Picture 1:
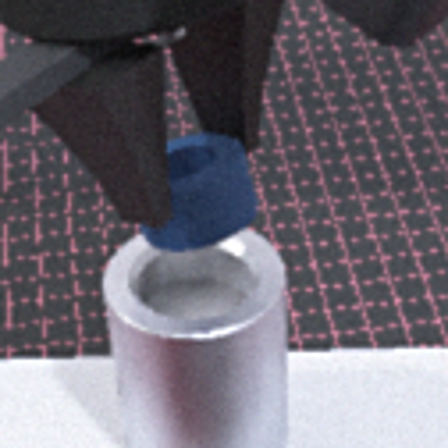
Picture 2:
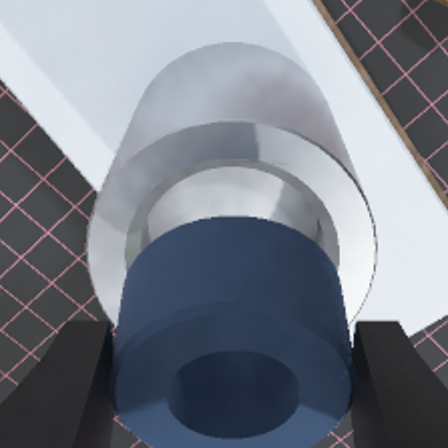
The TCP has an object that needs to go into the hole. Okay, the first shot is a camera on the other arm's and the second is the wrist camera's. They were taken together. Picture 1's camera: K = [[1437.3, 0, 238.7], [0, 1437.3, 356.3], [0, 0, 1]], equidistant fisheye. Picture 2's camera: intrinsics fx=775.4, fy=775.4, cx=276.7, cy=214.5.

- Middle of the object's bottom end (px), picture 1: [200, 218]
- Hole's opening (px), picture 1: [194, 275]
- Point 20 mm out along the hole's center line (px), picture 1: [188, 207]
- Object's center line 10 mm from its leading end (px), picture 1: [189, 180]
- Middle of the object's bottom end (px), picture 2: [233, 302]
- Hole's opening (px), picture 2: [232, 259]
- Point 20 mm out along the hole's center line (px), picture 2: [232, 332]
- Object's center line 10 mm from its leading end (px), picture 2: [233, 363]
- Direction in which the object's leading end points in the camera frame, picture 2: [-0.05, -0.60, 0.80]
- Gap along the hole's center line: 18.3 mm
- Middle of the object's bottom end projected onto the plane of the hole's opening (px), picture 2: [233, 239]
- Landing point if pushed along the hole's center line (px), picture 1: [204, 280]
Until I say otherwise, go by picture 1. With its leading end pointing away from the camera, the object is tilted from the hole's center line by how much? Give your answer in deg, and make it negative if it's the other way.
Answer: -8.3
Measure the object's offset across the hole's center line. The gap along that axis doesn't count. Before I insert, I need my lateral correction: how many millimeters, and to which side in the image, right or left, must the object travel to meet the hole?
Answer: 2.4 mm, left
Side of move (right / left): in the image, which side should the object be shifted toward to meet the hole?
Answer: Left
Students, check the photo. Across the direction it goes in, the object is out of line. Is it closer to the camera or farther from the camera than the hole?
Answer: Closer
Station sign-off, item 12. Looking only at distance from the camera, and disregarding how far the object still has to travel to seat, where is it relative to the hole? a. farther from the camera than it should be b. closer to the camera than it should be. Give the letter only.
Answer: b
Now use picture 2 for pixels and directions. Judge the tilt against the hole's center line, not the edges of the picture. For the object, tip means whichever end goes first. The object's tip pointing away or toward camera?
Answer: toward
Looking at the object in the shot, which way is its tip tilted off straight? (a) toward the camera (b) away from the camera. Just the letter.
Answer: a
